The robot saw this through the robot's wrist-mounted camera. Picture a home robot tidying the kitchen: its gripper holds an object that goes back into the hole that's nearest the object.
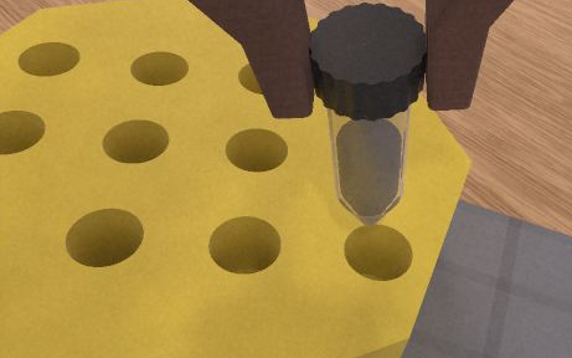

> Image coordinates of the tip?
[369, 219]
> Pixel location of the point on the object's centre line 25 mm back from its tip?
[369, 176]
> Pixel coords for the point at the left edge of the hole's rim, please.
[344, 242]
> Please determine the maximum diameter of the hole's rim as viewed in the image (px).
69 px
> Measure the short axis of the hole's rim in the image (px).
55 px
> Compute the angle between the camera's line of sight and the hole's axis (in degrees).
37°
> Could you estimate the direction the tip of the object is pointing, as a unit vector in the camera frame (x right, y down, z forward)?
[0.04, 0.51, 0.86]
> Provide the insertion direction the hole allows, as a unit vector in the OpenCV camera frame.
[-0.11, 0.61, 0.79]
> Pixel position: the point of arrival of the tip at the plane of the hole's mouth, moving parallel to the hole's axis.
[365, 235]
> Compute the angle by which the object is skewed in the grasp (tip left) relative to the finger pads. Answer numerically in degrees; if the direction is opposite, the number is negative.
4
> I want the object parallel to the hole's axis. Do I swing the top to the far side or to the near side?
far side
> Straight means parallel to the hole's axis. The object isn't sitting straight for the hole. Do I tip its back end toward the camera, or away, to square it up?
Away
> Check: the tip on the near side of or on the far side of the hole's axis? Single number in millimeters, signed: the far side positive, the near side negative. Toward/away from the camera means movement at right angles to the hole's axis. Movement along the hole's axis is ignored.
5.6
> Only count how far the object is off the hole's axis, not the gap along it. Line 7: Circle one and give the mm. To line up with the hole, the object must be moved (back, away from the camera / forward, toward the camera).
Forward, toward the camera, 5.6 mm
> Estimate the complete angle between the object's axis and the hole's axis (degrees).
11°
